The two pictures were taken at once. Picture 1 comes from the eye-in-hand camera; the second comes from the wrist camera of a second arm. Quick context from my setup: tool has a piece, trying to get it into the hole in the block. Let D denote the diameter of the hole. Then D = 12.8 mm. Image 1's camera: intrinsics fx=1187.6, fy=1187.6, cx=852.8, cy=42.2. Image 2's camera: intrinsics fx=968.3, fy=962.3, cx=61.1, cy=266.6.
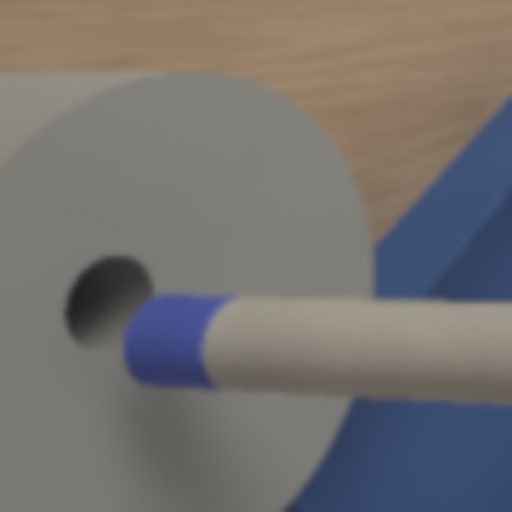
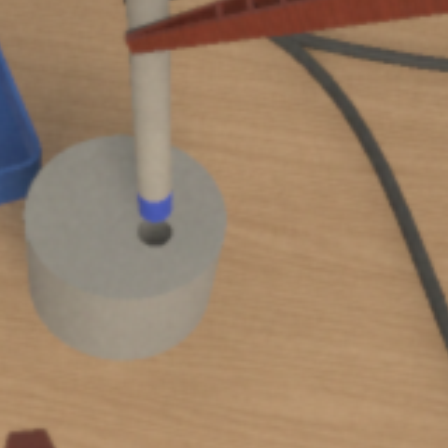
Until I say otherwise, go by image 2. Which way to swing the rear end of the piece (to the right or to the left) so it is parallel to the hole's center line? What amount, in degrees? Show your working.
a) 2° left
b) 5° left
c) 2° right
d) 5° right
Leading end at (155, 210)
50 mm back along its center line: (151, 118)
If it were straight, that would be at (167, 117)
The difference has a component of 15.0 px to the left
At about 3.21 px/mm, that's 15.0 / 3.21 = 4.7 mm
Its rear end leans asin(4.7 / 50) = 5° that way, so its leading end points to the right
Final answer: d

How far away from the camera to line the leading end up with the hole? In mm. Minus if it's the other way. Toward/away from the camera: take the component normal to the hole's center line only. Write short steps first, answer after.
Image 2: leading end at (155, 210), hole at (154, 231)
Image 1: leading end at (155, 340), hole at (110, 303)
Let g be the gap along the axis, d the offset away from image 2's camera, and s the offset to the right in image 2
s ≈ -0.8 mm
In image 2 it looks 7.8 mm out along the axis: 0.57 g + 0.82 d = 7.8
In image 1 it looks 4.2 mm across the axis (down is positive): 0.93 d + 0.36 s = 4.2
Solving: g = 6.7 mm, d = 4.8 mm
Final answer: -4.8
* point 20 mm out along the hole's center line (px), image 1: (222, 313)
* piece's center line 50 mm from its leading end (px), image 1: (485, 352)
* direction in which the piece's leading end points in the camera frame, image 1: [-0.96, 0.03, 0.26]
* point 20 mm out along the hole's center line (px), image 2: (158, 199)
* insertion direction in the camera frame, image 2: [0.01, 0.53, 0.85]
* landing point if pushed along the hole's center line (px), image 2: (153, 220)
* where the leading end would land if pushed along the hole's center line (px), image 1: (119, 336)

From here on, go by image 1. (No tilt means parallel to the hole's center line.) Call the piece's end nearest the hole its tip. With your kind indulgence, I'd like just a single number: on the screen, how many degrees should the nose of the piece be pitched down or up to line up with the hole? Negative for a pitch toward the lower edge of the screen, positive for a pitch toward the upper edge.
+3°

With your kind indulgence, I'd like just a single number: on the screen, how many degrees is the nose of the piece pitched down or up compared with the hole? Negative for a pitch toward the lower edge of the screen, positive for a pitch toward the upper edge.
-3°

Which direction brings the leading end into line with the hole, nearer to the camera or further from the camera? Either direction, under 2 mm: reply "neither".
nearer
